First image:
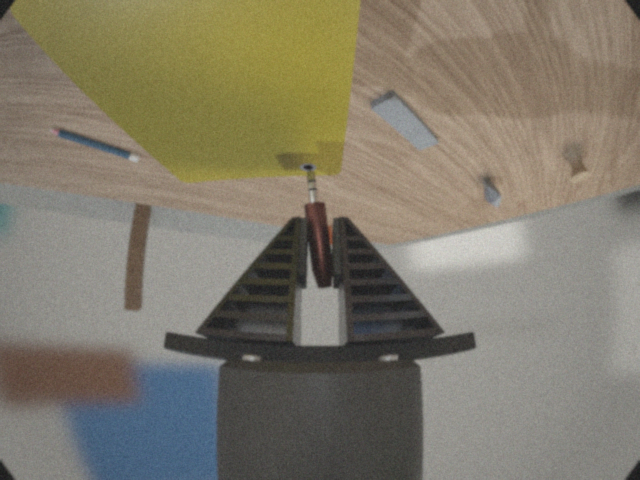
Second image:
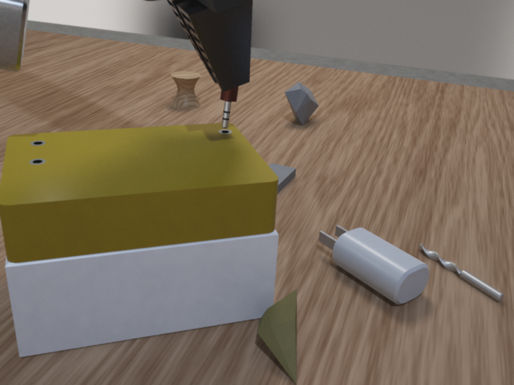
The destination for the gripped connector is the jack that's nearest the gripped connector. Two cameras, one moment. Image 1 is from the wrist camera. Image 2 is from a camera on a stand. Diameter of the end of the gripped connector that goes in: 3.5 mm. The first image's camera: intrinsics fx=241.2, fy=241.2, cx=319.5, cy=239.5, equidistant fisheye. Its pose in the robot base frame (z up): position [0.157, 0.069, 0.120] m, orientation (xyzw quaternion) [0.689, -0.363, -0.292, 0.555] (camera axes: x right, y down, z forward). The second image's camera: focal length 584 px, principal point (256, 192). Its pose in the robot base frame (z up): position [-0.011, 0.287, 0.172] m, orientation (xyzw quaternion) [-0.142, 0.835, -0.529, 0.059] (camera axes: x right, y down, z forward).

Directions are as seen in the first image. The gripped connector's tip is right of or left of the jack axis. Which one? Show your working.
Tip at (310, 171), jack at (308, 167)
Gap along the axis ≈ 1.8 mm
Pushed straight in, it lands at (310, 167)
Its miss has a component of 2.4 px right
Scale that way ≈ 2.47 px/mm
Offset = 2.4 / 2.47 = 1.0 mm
Answer: Right
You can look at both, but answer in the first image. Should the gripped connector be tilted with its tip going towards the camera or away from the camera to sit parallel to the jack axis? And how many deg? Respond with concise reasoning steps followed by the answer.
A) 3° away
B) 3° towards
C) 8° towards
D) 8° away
If it were straight, the gripped connector would be seen about 61° from end-on
It's seen about 69° from end-on
Its rear end leans 69 - 61 = 8° away from the camera, so its tip points towards the camera
Answer: D
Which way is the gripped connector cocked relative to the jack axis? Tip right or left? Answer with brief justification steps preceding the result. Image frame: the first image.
Tip at (310, 171)
30 mm back along its center line: (319, 245)
If it were straight, that would be at (309, 244)
The difference has a component of 10.5 px right
At about 2.68 px/mm, that's 10.5 / 2.68 = 3.9 mm
Its rear end leans asin(3.9 / 30) = 7° that way, so its tip points left
Answer: Left
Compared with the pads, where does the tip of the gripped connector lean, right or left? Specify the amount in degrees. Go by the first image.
7° left
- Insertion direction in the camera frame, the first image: [0.00, -0.98, 0.21]
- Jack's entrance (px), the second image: (225, 131)
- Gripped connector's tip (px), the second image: (224, 127)
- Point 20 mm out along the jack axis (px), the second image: (226, 93)
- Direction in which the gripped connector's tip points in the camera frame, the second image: [-0.15, 0.95, 0.28]
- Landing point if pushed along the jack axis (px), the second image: (224, 131)
